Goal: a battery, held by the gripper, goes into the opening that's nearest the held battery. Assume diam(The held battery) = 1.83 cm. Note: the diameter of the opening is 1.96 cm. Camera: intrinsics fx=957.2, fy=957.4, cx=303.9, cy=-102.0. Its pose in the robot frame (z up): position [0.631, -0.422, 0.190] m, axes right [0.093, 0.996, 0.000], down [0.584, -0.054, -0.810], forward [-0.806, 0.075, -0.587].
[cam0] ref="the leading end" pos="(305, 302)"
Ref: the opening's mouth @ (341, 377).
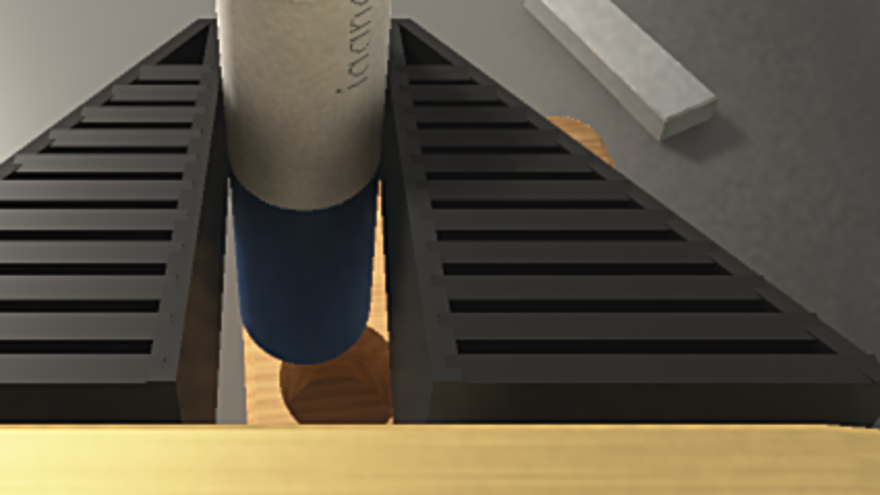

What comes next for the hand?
Move the battery 5.6 mm right and 3.6 mm away from the camera. Then slide it straight in.
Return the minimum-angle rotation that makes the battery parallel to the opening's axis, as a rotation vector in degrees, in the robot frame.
[0, 0, 0]
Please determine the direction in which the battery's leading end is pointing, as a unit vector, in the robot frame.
[0.00, 0.00, -1.00]
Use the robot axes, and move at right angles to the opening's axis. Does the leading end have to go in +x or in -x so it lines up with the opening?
-x
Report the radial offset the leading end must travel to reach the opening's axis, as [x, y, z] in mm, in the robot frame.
[-2.8, 6.0, 0.0]
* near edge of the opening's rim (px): (340, 441)
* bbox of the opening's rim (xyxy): [279, 319, 402, 441]
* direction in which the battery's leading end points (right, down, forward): [0.00, 0.81, 0.59]
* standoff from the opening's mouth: 26.7 mm
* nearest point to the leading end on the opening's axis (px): (345, 280)
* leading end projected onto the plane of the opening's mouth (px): (305, 398)
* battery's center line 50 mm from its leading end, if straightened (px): (305, 43)
